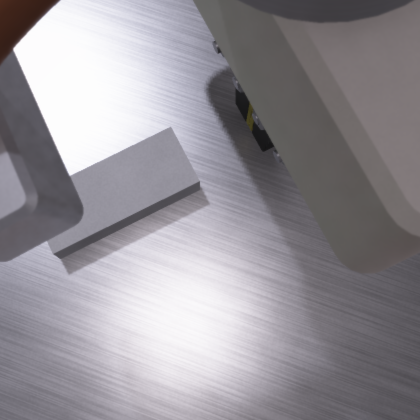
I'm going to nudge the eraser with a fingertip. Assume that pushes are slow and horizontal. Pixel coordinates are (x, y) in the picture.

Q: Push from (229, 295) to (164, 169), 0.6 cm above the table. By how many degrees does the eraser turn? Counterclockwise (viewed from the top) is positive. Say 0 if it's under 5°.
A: 40
